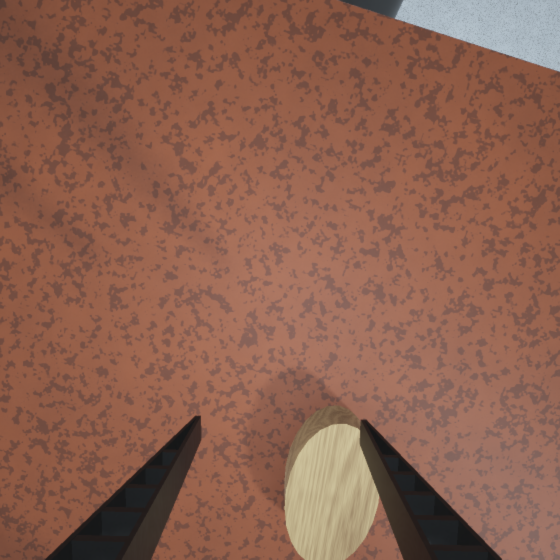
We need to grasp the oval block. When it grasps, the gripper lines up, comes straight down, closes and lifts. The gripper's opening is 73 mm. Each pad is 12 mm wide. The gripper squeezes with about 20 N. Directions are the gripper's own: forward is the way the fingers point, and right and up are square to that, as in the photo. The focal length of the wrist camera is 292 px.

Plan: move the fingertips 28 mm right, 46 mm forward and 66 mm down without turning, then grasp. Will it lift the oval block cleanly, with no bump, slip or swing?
Yes.
